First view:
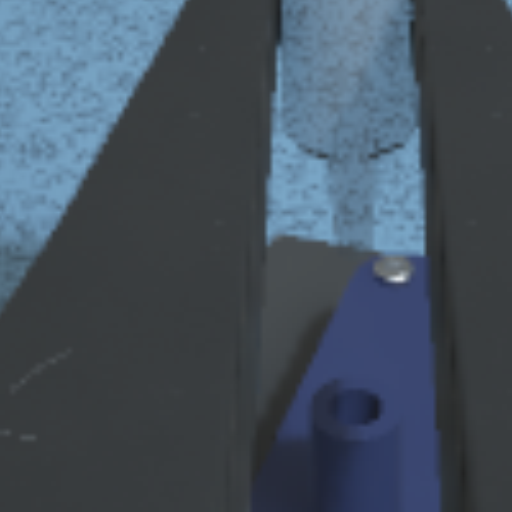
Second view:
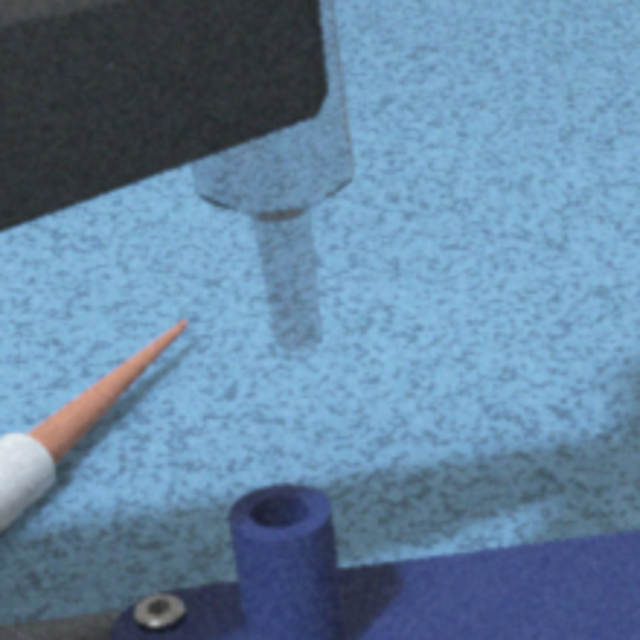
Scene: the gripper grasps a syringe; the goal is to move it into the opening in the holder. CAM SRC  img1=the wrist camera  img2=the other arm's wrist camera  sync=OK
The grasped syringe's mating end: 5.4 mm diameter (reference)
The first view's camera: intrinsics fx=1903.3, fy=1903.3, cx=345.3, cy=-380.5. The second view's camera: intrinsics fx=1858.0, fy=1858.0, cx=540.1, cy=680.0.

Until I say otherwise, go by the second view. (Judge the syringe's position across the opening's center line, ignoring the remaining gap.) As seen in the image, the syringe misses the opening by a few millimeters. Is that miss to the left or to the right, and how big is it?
To the right, 4.1 mm

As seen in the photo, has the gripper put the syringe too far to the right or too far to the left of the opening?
It has put it too far to the right.

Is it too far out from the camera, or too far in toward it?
Too far out from the camera, 1.4 mm.

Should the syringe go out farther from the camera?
No

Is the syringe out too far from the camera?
Yes
